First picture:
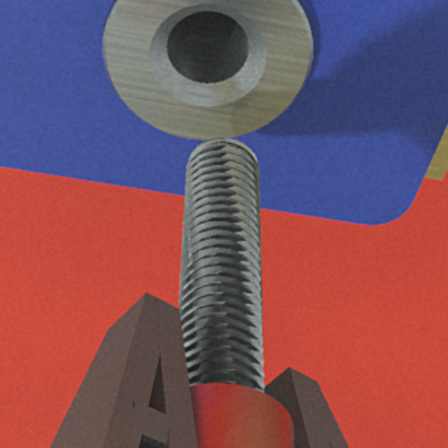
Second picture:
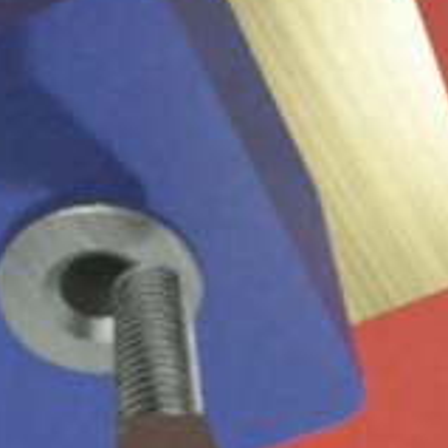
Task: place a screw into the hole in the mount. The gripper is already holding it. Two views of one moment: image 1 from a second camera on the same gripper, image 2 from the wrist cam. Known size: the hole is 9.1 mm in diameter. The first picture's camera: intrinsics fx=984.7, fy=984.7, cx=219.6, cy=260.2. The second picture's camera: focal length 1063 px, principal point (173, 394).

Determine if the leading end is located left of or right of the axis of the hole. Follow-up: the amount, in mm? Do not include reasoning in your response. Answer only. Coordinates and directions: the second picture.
5 mm right

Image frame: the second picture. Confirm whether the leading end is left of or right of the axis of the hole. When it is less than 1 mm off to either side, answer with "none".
Right

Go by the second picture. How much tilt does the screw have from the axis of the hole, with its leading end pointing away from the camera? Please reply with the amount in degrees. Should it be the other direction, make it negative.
0

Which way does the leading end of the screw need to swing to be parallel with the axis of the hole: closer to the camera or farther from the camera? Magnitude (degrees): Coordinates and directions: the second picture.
0°

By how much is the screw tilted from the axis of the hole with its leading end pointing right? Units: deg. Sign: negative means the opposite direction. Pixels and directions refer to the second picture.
-1

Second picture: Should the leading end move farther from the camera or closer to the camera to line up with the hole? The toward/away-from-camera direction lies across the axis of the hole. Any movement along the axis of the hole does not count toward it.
Farther

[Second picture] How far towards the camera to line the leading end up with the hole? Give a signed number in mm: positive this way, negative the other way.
-7
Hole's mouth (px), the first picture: (207, 57)
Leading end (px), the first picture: (222, 164)
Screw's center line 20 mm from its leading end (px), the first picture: (220, 296)
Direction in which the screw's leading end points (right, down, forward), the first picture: [0.01, -0.69, 0.72]
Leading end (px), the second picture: (151, 292)
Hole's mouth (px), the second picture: (99, 297)
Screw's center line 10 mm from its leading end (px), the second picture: (154, 358)
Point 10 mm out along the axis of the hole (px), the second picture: (97, 356)
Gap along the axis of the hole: 8 mm
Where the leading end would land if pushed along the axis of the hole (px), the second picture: (150, 246)
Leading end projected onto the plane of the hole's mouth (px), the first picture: (222, 122)

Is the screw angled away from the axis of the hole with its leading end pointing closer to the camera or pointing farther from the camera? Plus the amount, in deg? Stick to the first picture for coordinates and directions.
1° closer

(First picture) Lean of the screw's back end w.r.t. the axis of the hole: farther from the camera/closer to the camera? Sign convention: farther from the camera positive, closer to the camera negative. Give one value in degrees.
1

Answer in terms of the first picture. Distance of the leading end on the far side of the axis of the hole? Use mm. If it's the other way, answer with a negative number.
9

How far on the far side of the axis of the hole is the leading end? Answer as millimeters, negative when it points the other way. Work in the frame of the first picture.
9
